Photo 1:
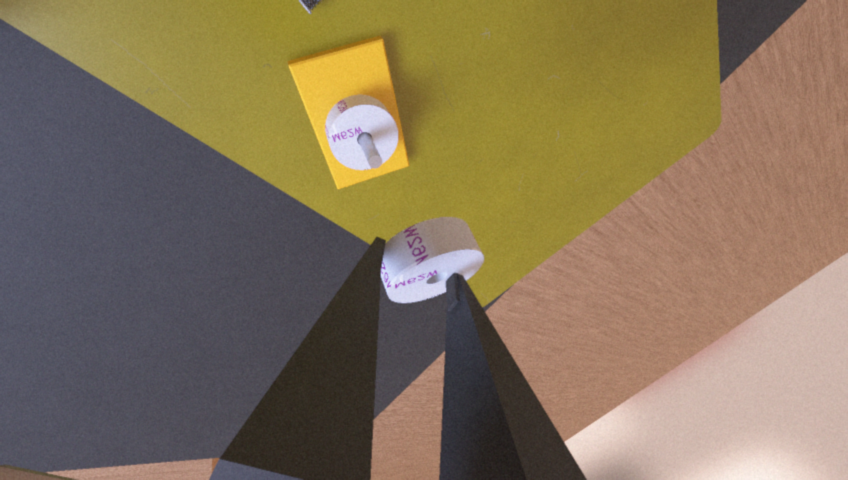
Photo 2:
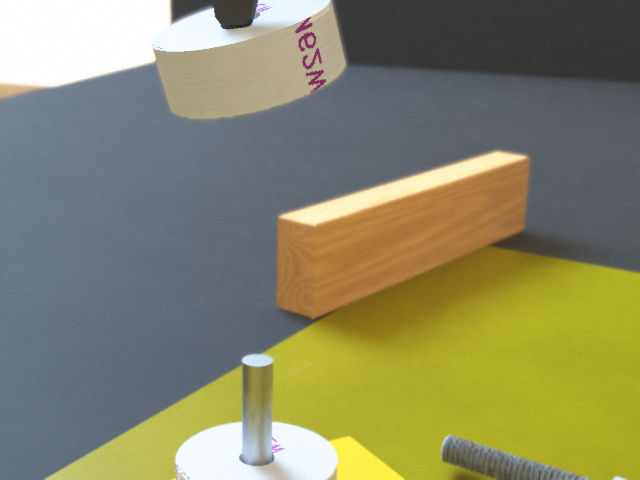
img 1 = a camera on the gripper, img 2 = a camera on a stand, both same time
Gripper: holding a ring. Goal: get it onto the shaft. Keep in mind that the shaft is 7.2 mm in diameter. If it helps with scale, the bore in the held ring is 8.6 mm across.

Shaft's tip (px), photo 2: [257, 360]
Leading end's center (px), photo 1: [423, 246]
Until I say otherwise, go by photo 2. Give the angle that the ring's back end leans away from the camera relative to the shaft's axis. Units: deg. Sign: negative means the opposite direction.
-8
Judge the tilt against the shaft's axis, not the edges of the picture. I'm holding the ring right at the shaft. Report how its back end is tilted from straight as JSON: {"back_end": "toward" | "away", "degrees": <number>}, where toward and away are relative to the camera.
{"back_end": "toward", "degrees": 8}
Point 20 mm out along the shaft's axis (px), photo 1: [385, 183]
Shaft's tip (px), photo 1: [375, 162]
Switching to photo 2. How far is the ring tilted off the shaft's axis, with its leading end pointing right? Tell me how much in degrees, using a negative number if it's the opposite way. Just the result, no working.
15
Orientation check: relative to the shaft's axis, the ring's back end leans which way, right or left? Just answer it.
Left
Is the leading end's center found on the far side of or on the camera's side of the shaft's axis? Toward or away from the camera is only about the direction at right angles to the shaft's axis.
Camera's side
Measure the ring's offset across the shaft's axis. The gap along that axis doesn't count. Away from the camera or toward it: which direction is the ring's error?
Toward the camera.
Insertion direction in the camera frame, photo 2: [-0.02, 0.96, 0.28]
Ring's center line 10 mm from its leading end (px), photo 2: [245, 39]
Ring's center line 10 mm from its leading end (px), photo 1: [432, 268]
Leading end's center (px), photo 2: [257, 84]
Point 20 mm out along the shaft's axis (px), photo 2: [258, 278]
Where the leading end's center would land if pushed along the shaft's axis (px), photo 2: [255, 365]
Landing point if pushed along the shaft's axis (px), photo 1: [381, 163]
